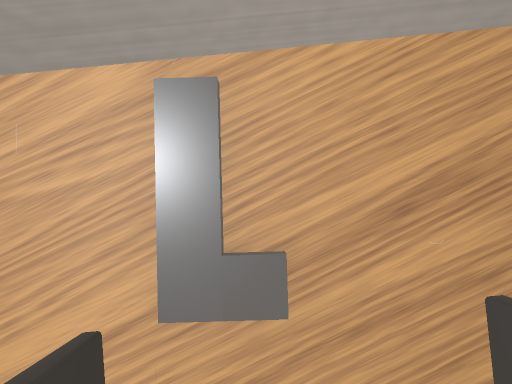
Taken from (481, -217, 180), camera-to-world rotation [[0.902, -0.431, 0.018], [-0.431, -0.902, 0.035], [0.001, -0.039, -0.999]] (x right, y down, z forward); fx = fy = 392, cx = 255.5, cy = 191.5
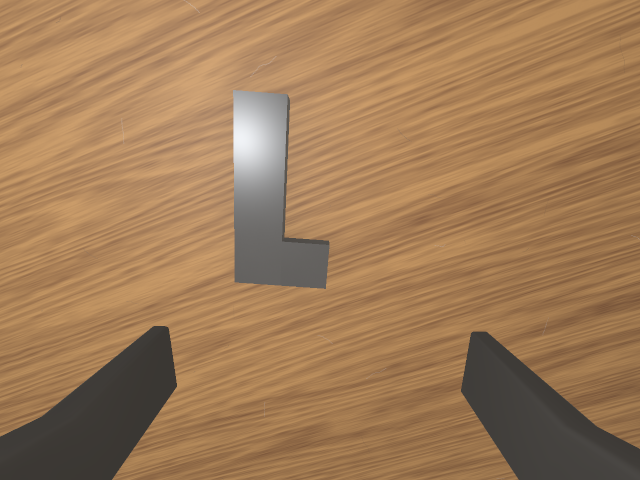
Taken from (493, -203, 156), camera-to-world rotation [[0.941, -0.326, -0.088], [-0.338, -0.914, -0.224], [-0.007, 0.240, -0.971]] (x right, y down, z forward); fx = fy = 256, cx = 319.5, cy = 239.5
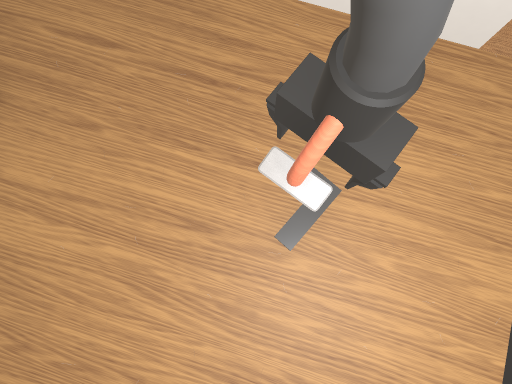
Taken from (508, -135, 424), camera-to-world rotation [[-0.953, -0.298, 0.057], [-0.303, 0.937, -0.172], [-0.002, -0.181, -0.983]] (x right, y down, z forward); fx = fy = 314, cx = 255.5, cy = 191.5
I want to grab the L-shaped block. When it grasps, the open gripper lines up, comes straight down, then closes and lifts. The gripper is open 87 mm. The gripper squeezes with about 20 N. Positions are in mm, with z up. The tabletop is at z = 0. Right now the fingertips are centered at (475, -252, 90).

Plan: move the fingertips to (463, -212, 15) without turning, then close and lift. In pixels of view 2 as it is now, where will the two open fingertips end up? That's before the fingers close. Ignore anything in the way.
(196, 211) and (354, 213)

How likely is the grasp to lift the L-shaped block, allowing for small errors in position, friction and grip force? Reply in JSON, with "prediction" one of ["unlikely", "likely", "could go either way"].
{"prediction": "unlikely"}
